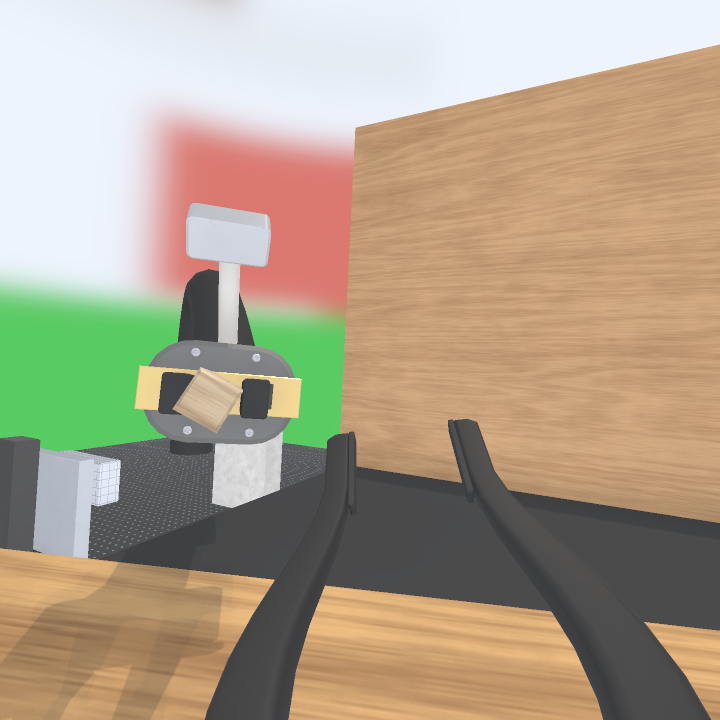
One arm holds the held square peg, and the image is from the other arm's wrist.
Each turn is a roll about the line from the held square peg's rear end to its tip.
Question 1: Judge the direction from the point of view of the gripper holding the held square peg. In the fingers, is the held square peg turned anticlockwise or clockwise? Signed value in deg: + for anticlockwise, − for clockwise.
26

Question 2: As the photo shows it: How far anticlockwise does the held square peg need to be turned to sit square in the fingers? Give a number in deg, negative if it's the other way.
26

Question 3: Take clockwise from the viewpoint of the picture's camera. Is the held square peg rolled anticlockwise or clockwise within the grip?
Clockwise
